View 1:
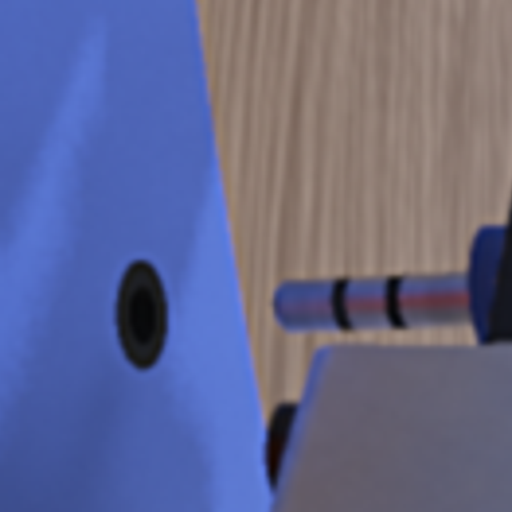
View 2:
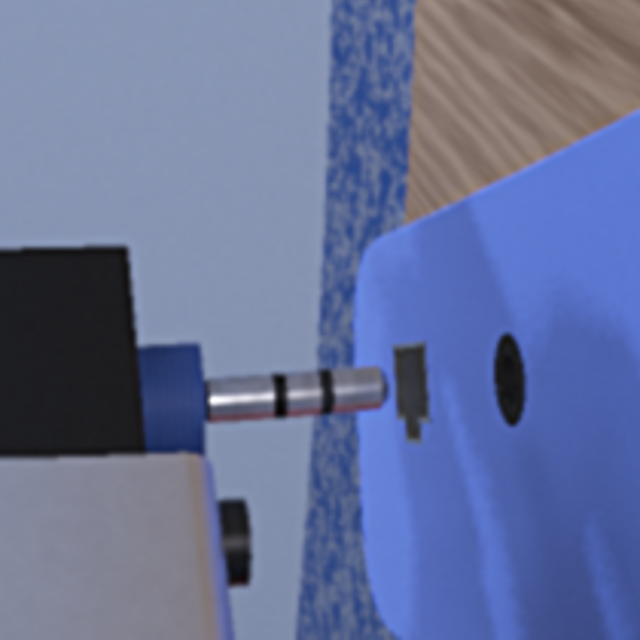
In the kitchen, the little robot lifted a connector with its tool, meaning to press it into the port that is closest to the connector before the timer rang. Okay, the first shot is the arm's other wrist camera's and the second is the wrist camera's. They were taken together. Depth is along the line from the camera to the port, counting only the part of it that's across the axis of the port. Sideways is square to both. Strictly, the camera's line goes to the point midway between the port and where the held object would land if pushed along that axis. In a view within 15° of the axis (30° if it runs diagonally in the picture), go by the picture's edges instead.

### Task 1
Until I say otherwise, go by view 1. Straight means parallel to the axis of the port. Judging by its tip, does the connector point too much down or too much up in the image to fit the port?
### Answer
down
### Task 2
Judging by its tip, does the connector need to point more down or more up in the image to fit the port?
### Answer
up
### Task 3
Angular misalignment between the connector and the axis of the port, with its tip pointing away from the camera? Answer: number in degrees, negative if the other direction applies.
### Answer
1.2
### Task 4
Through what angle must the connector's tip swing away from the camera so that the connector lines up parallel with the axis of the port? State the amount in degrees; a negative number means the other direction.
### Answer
-1.2
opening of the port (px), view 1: [142, 315]
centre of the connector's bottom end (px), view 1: [280, 306]
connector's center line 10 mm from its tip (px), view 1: [429, 301]
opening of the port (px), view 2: [509, 379]
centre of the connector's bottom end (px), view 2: [385, 386]
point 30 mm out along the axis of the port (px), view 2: [119, 410]
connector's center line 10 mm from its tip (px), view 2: [254, 397]
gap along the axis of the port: 9.7 mm
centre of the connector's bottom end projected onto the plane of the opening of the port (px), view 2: [505, 373]
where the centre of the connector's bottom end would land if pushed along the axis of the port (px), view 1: [143, 301]
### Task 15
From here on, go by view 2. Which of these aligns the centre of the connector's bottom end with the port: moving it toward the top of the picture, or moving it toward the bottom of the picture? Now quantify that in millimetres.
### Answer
0.5 mm down
